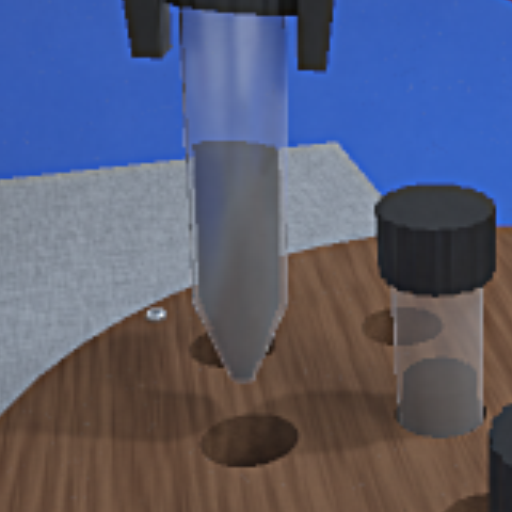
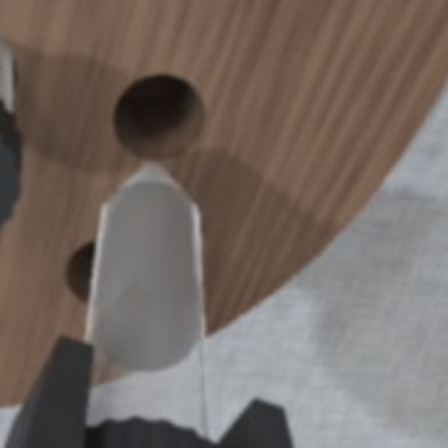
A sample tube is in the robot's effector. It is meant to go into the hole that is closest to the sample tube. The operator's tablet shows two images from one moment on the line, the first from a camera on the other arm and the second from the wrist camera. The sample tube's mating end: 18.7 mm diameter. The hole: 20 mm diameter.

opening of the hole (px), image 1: (250, 439)
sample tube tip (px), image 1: (242, 379)
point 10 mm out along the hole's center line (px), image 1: (243, 399)
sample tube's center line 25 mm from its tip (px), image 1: (239, 262)
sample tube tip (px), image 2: (152, 172)
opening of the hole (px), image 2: (159, 119)
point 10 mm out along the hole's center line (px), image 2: (166, 138)
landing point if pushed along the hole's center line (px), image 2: (146, 151)
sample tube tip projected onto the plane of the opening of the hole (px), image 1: (248, 418)

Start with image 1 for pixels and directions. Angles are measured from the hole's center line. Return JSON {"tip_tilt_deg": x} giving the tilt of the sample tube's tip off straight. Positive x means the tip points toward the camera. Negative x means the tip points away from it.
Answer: {"tip_tilt_deg": 9}

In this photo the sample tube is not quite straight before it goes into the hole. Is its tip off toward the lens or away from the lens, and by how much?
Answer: Toward the lens, 9°

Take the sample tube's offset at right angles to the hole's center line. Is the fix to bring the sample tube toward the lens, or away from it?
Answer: Toward the lens, 8.1 mm.

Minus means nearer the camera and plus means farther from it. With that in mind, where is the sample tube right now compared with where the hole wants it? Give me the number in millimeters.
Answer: +8.1 mm

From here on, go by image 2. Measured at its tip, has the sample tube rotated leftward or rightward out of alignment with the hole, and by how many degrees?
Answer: Rightward, 10°

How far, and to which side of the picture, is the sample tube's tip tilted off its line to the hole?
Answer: 10° to the right
